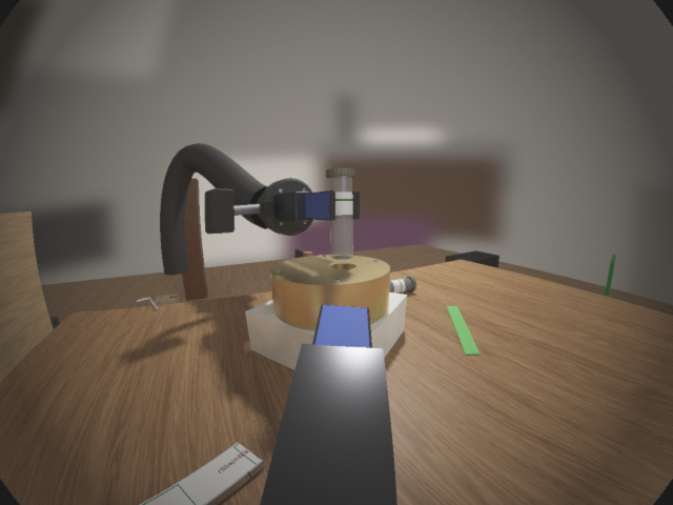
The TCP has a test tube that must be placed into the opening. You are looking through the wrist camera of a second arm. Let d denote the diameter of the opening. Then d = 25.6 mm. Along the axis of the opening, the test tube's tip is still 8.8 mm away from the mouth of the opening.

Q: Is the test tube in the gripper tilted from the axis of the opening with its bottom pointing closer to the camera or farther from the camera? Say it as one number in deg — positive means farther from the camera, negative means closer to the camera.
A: 0
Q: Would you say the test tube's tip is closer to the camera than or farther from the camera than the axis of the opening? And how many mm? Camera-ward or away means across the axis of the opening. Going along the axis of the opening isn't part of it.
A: Unclear from this view: probably between 14 mm closer and 4 mm farther. A closer look or another angle would help.
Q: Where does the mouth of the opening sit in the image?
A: (343, 266)
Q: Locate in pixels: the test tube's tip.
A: (341, 257)
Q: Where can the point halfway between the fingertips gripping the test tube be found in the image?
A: (345, 205)
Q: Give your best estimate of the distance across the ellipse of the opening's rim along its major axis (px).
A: 26
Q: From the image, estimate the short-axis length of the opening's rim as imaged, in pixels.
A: 6
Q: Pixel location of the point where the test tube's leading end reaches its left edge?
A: (331, 257)
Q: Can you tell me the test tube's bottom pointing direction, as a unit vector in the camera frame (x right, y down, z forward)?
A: [0.02, 0.98, 0.19]
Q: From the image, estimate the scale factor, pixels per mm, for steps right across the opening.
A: 1.0
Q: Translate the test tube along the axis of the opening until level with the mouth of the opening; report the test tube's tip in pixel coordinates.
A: (342, 266)
